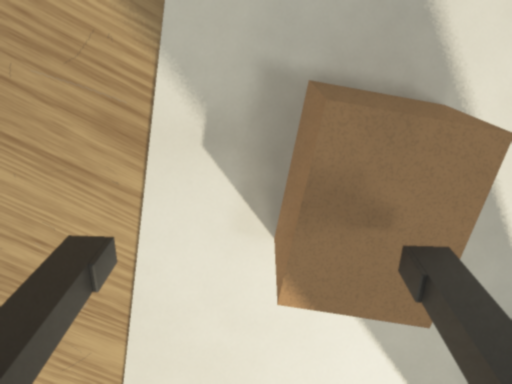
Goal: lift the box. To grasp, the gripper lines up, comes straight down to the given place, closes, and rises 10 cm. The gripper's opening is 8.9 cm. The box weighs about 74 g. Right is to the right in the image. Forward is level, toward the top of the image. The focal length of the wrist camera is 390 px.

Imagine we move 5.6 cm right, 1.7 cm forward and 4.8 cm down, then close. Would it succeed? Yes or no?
Yes

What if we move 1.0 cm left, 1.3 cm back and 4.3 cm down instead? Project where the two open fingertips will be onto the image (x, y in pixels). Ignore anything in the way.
(131, 223) and (339, 229)

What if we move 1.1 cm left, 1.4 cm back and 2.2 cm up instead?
(57, 332) and (378, 343)

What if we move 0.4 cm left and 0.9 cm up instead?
(91, 264) and (394, 274)

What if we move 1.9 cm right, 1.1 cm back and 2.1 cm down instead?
(190, 247) and (428, 254)
